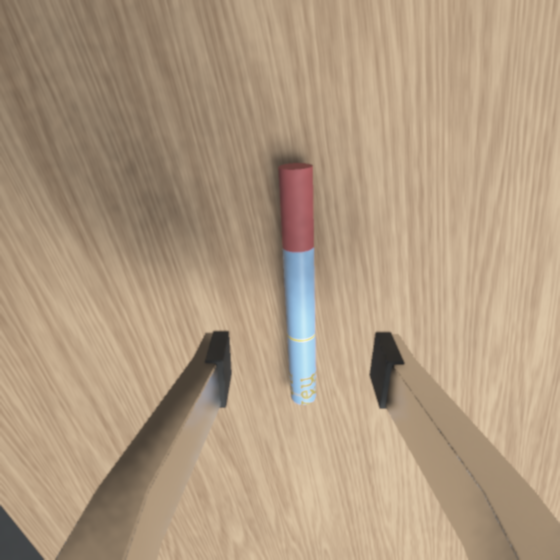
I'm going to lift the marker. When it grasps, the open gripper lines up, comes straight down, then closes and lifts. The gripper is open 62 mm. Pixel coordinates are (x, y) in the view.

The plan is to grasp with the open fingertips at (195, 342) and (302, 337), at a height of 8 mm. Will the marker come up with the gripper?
No
